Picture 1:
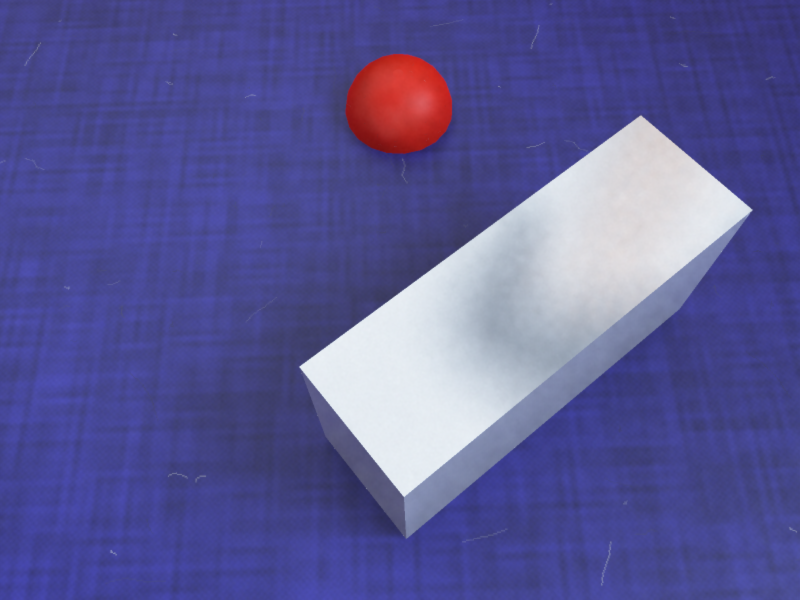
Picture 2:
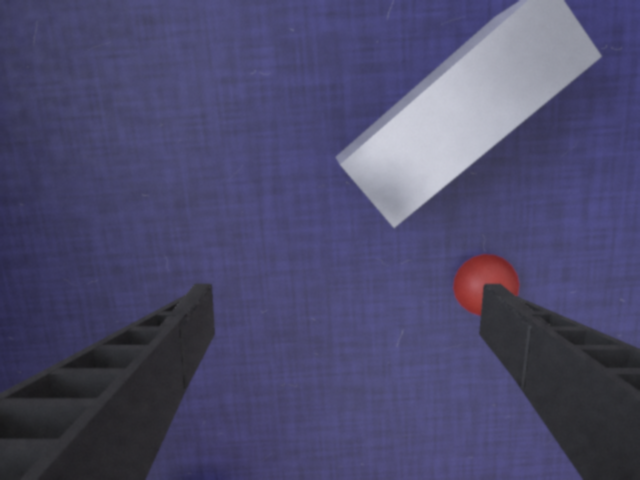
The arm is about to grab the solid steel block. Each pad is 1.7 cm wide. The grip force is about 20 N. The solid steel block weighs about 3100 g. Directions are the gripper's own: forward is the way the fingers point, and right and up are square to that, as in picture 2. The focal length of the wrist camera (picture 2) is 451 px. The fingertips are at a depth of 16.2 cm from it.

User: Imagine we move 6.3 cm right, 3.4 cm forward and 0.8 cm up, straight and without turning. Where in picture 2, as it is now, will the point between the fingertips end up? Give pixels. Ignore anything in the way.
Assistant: [489, 261]

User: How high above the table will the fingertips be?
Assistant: 11.9 cm

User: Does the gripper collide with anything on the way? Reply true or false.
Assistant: false
